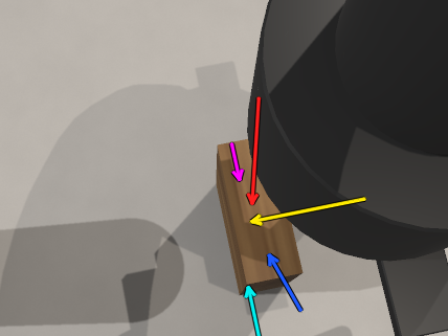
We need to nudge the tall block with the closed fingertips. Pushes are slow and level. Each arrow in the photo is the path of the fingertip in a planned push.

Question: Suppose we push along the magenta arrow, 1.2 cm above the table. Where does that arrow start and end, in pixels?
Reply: From [231, 144] to [239, 179]

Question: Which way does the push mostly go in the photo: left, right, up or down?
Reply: down

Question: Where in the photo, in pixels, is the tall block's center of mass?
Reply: [253, 222]

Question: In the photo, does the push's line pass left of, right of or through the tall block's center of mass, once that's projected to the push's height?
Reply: Through it

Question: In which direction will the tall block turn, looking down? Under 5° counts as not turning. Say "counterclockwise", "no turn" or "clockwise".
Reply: no turn
